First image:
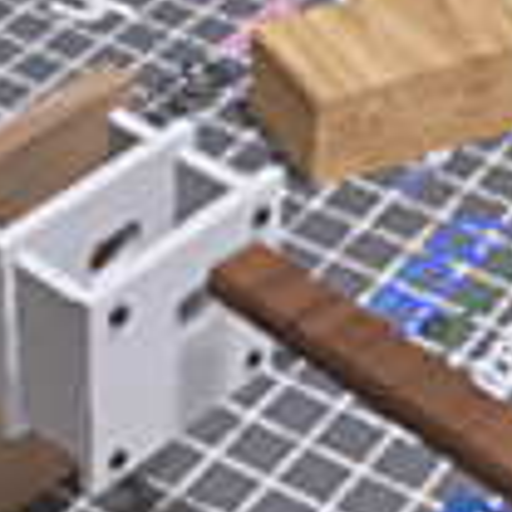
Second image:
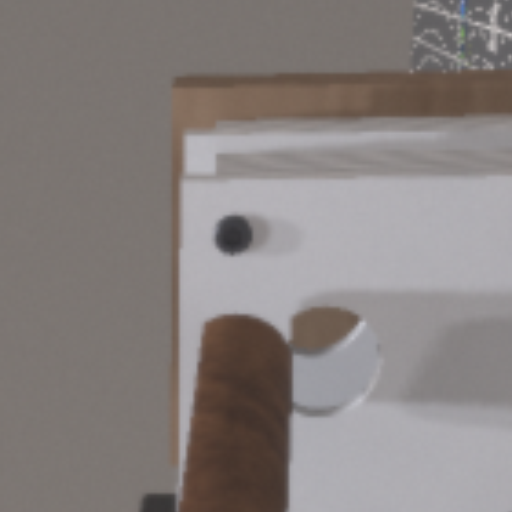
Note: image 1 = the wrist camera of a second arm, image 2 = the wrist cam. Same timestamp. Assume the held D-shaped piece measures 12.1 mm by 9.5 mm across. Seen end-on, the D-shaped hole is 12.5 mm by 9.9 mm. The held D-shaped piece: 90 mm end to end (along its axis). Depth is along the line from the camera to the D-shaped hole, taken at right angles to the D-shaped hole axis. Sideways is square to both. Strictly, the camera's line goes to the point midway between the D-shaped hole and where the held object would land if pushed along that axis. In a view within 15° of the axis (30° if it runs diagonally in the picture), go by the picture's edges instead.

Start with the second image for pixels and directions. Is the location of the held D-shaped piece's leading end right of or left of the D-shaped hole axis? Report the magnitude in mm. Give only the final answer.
left, 9 mm
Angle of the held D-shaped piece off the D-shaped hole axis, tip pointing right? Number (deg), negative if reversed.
3
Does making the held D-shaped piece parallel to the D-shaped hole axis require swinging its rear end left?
no
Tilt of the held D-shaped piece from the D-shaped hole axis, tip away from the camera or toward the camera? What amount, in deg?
toward, 6 degrees
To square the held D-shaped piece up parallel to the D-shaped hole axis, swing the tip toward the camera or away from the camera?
away
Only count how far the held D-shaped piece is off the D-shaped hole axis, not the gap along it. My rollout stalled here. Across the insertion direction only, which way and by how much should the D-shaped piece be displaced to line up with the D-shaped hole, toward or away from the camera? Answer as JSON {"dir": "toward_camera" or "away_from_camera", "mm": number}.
{"dir": "away_from_camera", "mm": 3}
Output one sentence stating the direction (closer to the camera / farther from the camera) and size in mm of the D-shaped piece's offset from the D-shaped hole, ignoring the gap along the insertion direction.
The D-shaped piece is 3 mm closer to the camera.
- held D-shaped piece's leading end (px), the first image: [232, 266]
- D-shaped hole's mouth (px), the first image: [200, 301]
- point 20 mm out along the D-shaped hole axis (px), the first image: [294, 358]
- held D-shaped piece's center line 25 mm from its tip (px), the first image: [343, 341]
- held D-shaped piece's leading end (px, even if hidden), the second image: [235, 365]
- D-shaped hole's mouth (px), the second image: [322, 362]
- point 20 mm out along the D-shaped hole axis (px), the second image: [331, 433]
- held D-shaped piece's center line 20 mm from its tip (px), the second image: [227, 457]
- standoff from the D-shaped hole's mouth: 5 mm
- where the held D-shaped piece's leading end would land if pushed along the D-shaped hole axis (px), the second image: [235, 349]
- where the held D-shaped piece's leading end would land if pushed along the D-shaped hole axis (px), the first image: [208, 253]
